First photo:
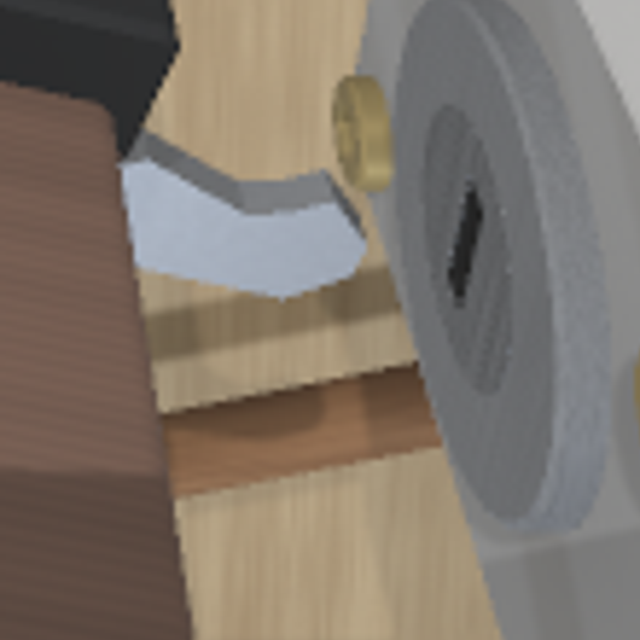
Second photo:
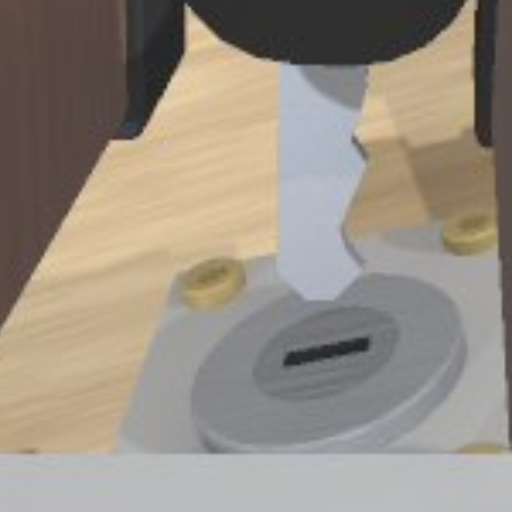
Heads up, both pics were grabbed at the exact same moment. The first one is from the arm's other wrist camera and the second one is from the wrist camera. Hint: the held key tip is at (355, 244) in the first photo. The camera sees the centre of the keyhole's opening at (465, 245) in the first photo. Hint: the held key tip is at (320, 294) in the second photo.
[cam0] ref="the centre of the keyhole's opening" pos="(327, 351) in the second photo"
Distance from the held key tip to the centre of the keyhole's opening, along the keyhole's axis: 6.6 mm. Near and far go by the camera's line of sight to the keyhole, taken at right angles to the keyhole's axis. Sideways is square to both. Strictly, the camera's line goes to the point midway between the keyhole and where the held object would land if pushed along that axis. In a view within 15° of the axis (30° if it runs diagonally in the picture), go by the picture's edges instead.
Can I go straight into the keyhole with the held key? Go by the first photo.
No. Tilt the held key's rear end 9 degrees toward the bottom of the picture and 10 degrees away from the viewer, pivoting on its tip. Move the held key 1 mm away from the viewer. Then guide it straight in.

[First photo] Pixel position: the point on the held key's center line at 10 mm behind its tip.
(184, 207)

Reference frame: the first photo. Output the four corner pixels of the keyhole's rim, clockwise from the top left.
(471, 173), (484, 212), (460, 315), (447, 276)

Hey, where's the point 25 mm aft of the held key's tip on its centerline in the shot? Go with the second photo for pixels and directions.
(325, 38)

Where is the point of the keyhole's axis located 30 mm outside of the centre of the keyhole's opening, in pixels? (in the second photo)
(248, 62)

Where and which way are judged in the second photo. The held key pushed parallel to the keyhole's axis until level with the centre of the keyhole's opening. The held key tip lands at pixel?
(337, 355)

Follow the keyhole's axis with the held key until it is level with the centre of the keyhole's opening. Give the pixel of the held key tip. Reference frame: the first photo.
(473, 245)

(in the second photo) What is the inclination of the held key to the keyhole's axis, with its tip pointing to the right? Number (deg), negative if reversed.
-14

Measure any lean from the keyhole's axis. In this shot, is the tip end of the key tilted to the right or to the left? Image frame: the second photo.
It's tilted to the left.

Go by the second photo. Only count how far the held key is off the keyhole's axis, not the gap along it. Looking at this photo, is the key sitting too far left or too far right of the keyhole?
It's sitting too far right.
